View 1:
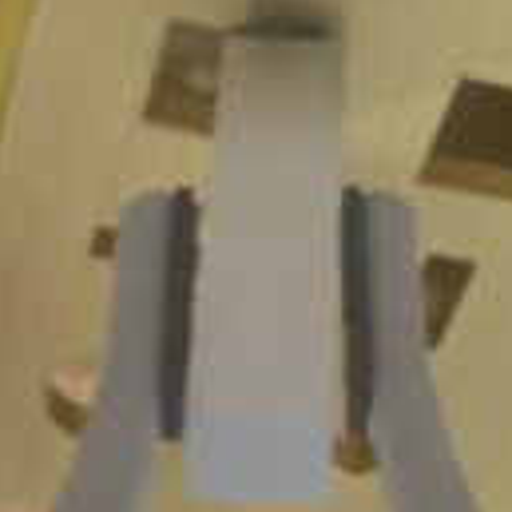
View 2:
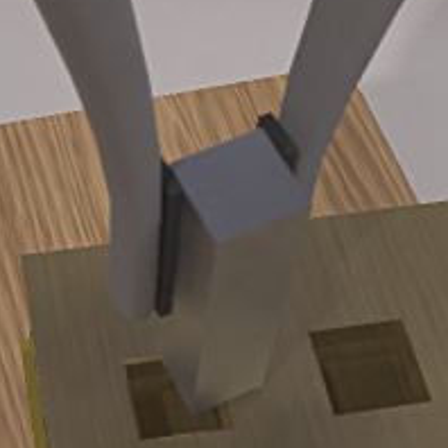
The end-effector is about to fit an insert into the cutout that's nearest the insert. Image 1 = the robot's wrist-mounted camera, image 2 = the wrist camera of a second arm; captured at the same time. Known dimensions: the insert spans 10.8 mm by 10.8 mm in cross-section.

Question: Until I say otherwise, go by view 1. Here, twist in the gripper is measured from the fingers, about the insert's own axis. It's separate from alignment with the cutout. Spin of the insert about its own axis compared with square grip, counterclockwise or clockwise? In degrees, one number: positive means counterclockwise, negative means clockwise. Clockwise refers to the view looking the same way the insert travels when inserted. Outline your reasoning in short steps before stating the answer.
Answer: Across its tip, its midline runs from (225, 79) to (345, 83)
Square in the fingers, that would run from (225, 79) to (345, 83)
So it's rolled about 0°
Answer: 0

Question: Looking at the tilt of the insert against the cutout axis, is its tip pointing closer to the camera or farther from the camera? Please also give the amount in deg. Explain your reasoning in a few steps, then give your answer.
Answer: Tip at (285, 81)
30 mm back along its center line: (266, 350)
If it were straight, that would be at (286, 331)
The difference has a component of 20.4 px farther from the camera
At about 8.58 px/mm, that's 20.4 / 8.58 = 2.4 mm
Its rear end leans asin(2.4 / 30) = 5° that way, so its tip points closer to the camera
Answer: closer, 5°

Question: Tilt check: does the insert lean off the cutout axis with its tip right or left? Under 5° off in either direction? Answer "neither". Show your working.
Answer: Tip at (285, 81)
30 mm back along its center line: (266, 350)
If it were straight, that would be at (286, 331)
The difference has a component of 18.7 px left
At about 12.74 px/mm, that's 18.7 / 12.74 = 1.5 mm
Its rear end leans asin(1.5 / 30) = 3° that way, so its tip points right
Answer: neither

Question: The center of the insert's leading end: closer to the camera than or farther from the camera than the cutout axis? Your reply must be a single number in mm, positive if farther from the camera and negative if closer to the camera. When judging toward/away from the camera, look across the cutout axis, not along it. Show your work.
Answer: View 1: tip at (285, 81), cutout at (223, 86)
View 2: tip at (209, 368), cutout at (176, 393)
Let g be the gap along the axis, d the offset away from view 1's camera, and s the offset to the right in view 1
s ≈ 5.6 mm
In view 1 it looks -0.7 mm out along the axis: 0.65 g + 0.76 d - 0.02 s = -0.7
In view 2 it looks 4.0 mm out along the axis: 0.52 g - 0.73 d + 0.44 s = 4.0
Solving: g = 0.8 mm, d = -1.5 mm
Answer: -1.5

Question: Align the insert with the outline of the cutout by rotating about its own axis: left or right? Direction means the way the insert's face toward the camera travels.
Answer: right

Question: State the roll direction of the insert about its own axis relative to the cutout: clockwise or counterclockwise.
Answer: counterclockwise

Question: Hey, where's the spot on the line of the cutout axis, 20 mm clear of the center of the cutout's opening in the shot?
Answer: (217, 244)

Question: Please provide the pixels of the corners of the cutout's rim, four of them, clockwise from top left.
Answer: (172, 22), (307, 50), (271, 148), (142, 122)

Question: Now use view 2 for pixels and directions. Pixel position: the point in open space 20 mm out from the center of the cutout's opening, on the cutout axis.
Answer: (186, 306)

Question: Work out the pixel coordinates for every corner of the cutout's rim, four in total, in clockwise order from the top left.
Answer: (124, 362), (210, 350), (230, 425), (140, 439)

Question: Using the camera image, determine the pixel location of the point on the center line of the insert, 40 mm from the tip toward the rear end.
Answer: (239, 186)

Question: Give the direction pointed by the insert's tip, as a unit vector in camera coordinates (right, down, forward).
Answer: [-0.01, 0.39, 0.92]

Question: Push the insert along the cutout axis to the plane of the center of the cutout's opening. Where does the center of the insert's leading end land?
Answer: (208, 371)

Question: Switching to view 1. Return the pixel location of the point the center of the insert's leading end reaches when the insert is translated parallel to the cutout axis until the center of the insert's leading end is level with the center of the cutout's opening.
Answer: (285, 75)

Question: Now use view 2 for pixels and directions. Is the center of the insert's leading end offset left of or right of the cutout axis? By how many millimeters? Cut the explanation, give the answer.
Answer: right, 4.0 mm

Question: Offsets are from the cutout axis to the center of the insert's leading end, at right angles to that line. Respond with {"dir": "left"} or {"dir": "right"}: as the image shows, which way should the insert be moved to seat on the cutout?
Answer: {"dir": "left"}
